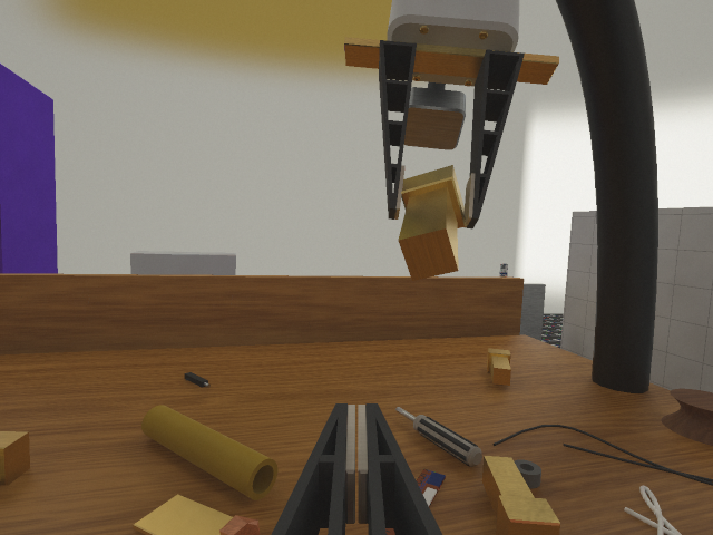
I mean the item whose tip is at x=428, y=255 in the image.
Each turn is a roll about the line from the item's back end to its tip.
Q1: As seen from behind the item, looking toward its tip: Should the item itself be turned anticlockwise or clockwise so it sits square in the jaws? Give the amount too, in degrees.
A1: 25° anticlockwise
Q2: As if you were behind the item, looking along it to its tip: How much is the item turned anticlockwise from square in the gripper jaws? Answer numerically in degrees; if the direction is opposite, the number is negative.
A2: -25
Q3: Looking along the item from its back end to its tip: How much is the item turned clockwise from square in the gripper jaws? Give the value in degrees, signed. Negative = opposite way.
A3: 25
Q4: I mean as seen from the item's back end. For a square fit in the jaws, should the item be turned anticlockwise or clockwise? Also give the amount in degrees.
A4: 25° anticlockwise
